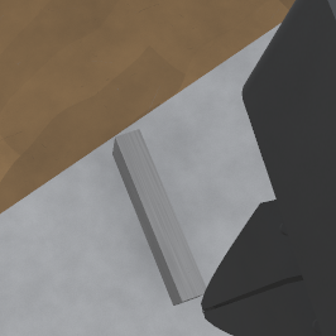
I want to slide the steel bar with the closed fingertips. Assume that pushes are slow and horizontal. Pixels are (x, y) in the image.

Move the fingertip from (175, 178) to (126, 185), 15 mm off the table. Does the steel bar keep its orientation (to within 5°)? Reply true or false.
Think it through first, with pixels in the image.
In the image, it goes mostly left.
The center of mass is at (156, 217).
The push's line passes above the center of mass.
Pushing left, above the center of mass, turns it counterclockwise.
Answer: false
